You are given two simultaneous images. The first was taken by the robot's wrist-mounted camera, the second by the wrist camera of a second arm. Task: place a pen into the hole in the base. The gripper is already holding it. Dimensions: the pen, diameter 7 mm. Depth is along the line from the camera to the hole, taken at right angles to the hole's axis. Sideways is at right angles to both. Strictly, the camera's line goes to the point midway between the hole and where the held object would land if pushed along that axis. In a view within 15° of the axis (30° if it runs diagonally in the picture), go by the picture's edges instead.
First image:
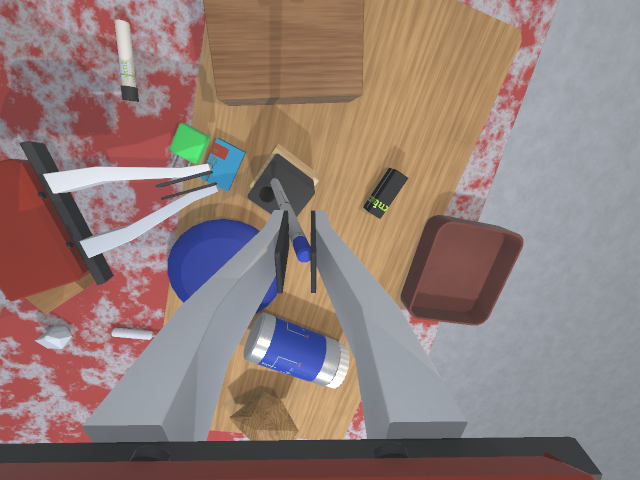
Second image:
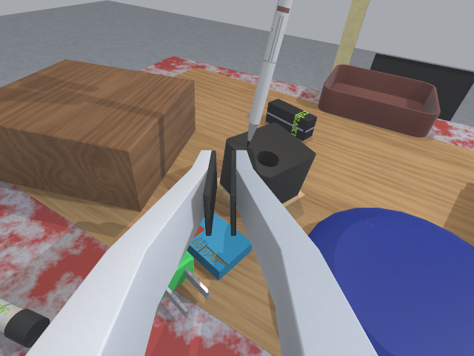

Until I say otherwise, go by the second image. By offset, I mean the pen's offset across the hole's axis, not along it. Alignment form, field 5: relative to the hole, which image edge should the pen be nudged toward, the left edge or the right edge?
Right edge
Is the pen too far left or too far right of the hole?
left
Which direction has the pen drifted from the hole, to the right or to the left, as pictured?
It has drifted to the left.
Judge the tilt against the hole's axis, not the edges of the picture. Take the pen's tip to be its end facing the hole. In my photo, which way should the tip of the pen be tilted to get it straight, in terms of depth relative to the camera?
Away from the camera
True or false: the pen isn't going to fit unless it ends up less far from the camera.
True
